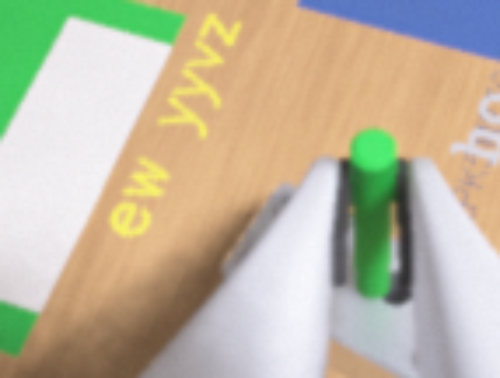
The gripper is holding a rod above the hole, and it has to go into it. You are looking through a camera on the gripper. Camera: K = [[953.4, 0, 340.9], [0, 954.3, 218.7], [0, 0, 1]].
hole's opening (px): [396, 288]
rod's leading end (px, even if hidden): [372, 285]
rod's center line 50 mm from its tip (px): [373, 172]
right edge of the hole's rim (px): [415, 289]
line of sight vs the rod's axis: 20°
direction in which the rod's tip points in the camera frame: [0.03, 0.41, 0.91]
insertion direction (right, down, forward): [0.03, 0.41, 0.91]
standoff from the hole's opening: 0 mm
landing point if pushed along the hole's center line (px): [372, 285]
